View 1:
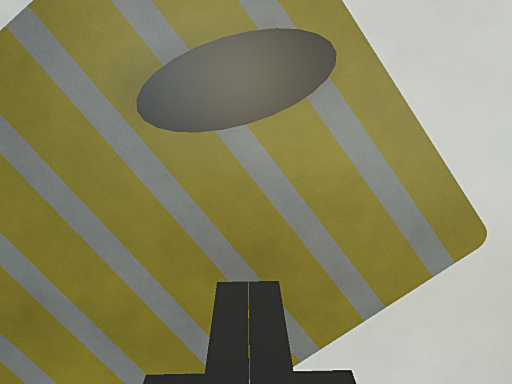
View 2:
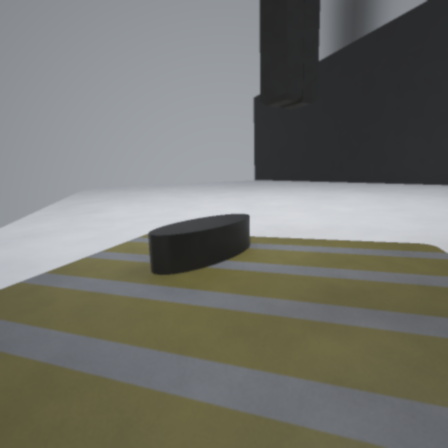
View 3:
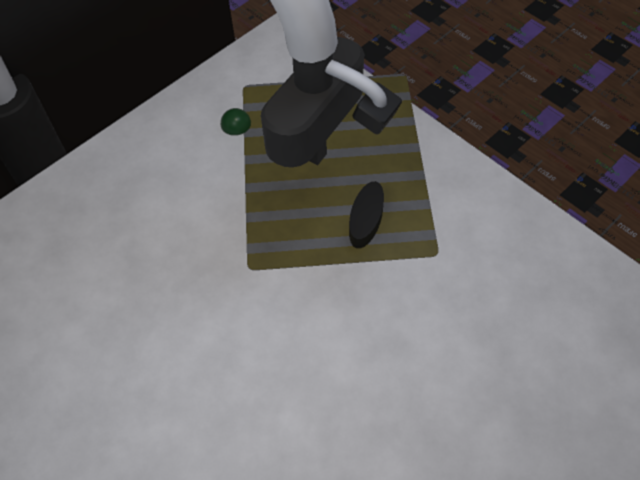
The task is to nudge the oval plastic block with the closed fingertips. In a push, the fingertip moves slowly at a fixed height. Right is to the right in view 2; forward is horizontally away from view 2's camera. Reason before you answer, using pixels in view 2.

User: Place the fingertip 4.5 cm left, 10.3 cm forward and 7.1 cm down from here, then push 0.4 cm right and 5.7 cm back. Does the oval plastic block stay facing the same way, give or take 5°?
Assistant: Center of mass: (206, 238)
Path: (207, 223) to (208, 238)
Looking along the push, its line passes 0.1 cm left of the center of mass.
The fingertip meets that side 31° from head-on, so it slides along it, and the force ends up left of the center of mass.
That turns it clockwise.
Answer: No.
